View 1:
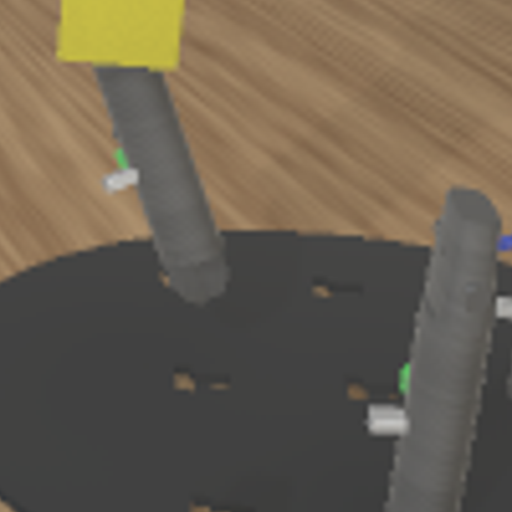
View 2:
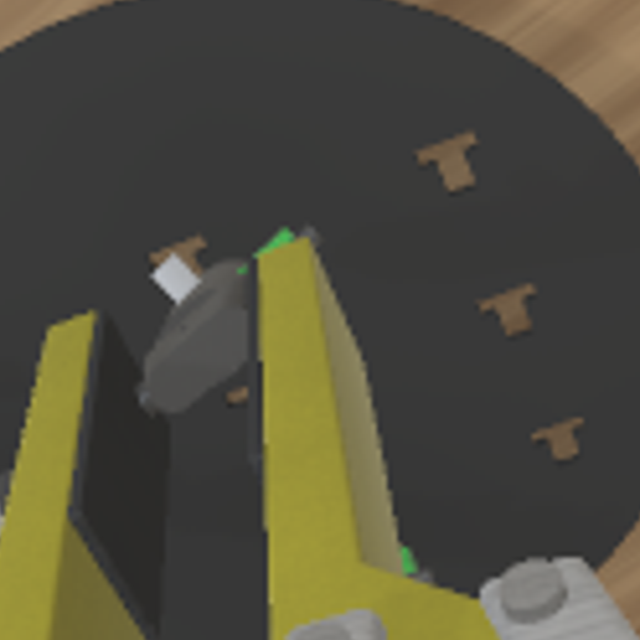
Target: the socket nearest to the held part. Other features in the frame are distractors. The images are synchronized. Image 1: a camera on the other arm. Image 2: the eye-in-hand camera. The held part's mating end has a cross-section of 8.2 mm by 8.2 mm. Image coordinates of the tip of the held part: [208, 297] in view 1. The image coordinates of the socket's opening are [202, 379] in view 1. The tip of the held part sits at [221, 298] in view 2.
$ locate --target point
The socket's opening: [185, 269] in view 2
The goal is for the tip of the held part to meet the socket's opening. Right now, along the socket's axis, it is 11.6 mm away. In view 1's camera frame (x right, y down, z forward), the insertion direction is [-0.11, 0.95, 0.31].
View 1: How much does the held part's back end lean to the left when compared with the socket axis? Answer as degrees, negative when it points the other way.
25

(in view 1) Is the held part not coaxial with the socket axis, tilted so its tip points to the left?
no

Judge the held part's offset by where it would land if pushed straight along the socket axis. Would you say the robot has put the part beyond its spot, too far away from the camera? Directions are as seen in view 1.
Yes

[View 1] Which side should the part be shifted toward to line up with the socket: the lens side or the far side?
the lens side

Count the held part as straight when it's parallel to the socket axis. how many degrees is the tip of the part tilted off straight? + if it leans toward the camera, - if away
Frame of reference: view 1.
+7°

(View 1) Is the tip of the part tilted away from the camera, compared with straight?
No

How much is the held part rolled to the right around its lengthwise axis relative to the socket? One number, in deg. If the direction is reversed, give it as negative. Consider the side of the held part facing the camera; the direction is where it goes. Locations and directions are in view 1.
18

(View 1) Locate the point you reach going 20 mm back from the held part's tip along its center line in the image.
[166, 180]

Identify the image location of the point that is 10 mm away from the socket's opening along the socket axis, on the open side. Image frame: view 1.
[209, 321]

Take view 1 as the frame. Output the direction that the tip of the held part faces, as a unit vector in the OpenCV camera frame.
[0.32, 0.93, 0.18]

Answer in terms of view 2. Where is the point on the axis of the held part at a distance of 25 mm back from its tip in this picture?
[214, 321]

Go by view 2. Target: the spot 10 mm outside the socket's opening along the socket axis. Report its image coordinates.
[184, 306]

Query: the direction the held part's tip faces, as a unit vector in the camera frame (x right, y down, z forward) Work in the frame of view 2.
[0.02, -0.14, 0.99]

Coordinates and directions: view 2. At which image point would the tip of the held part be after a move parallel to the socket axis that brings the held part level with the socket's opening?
[222, 256]

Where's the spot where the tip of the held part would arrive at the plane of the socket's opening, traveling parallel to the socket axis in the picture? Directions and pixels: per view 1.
[200, 363]
